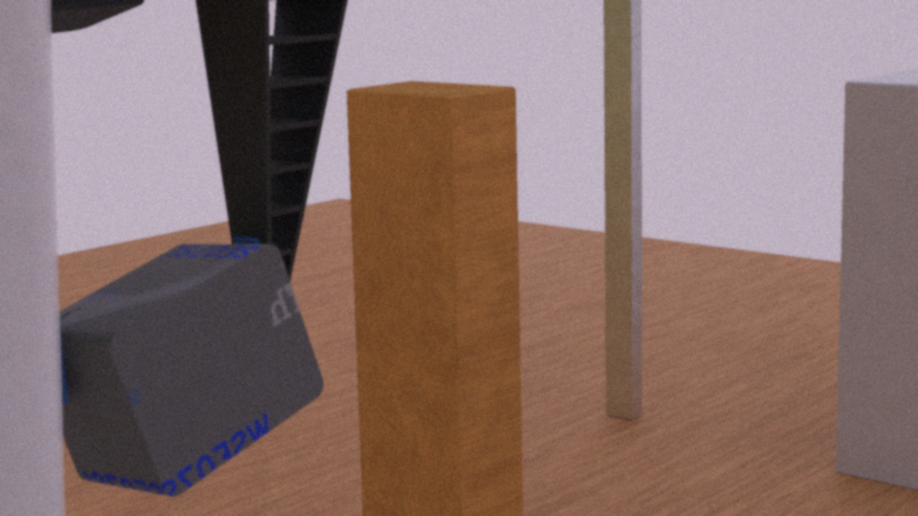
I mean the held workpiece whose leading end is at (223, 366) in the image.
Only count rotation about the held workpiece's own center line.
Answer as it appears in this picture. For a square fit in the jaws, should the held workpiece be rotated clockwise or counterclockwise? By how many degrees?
Clockwise, 15 degrees

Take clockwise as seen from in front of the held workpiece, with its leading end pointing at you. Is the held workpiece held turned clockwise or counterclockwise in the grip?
Counterclockwise

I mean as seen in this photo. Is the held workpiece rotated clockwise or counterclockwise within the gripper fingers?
Counterclockwise

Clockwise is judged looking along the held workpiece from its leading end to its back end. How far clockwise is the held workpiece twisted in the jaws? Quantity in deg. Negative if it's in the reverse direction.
-15
